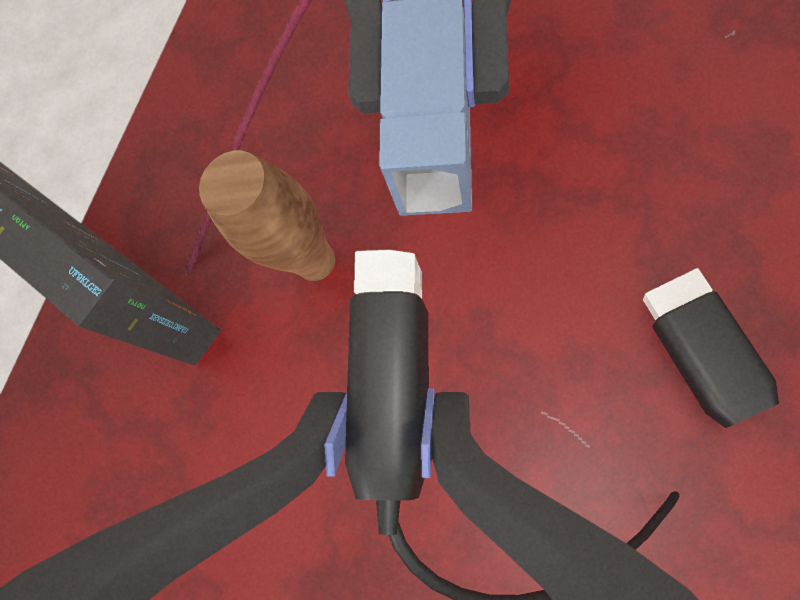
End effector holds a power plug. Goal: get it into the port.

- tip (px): [391, 263]
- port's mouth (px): [429, 191]
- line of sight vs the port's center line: 65 degrees
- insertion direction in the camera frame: [0.01, -0.96, 0.27]
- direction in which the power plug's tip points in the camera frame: [0.01, -0.97, 0.25]
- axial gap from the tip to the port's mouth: 9.1 mm
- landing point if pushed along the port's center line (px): [392, 220]
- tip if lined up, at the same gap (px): [429, 239]

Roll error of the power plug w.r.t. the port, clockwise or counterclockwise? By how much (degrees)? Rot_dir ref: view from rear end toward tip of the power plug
0 degrees

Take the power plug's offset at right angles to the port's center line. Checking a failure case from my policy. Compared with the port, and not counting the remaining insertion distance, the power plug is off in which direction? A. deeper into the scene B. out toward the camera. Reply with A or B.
A

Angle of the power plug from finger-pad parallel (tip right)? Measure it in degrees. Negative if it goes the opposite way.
0
